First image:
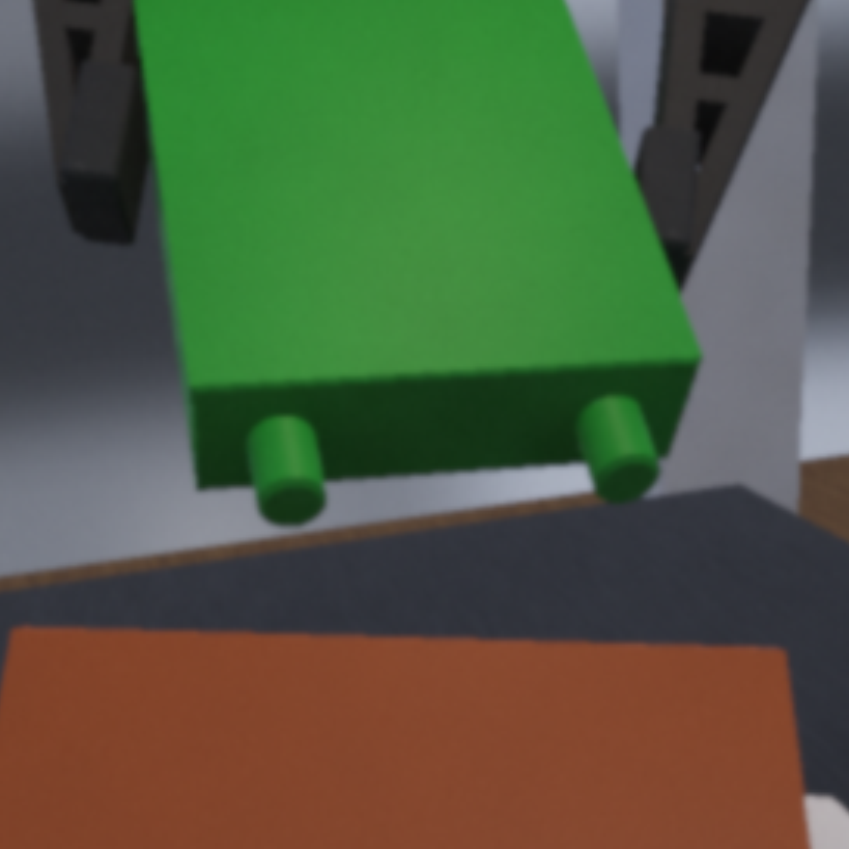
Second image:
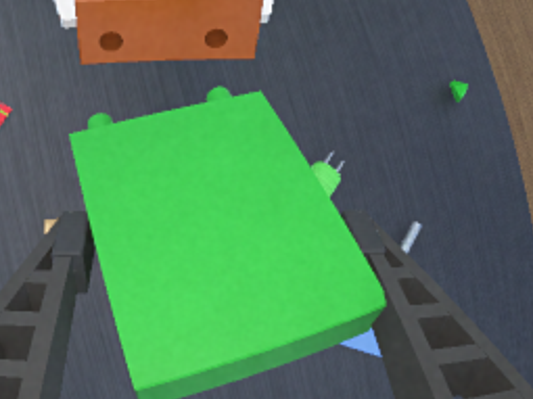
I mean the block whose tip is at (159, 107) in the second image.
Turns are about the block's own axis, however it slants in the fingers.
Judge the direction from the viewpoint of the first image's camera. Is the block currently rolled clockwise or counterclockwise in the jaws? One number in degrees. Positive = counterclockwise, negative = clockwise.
-2
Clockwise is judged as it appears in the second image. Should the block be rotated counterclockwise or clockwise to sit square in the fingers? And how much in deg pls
2 degrees clockwise
